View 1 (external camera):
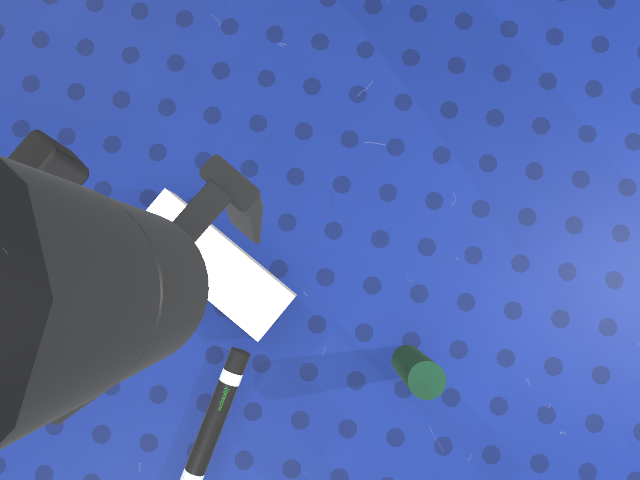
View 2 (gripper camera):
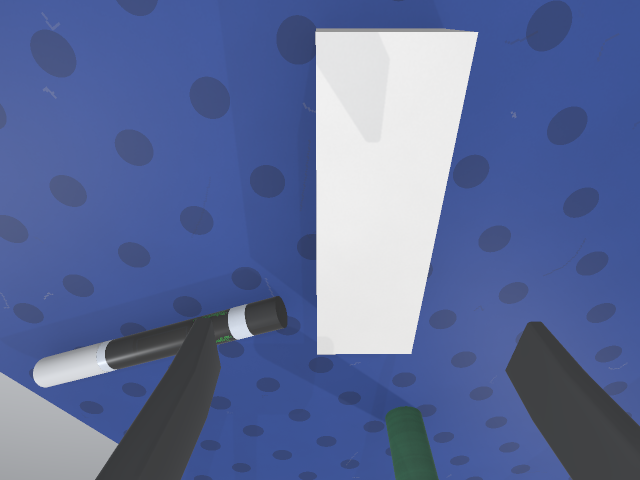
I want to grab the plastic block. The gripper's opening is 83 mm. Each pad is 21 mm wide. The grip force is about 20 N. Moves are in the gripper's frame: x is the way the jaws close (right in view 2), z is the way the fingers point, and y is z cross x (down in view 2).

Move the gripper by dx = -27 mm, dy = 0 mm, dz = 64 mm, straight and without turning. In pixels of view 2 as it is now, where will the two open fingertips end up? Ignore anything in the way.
(188, 227) and (382, 230)

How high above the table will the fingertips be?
6 mm

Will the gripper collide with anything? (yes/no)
yes
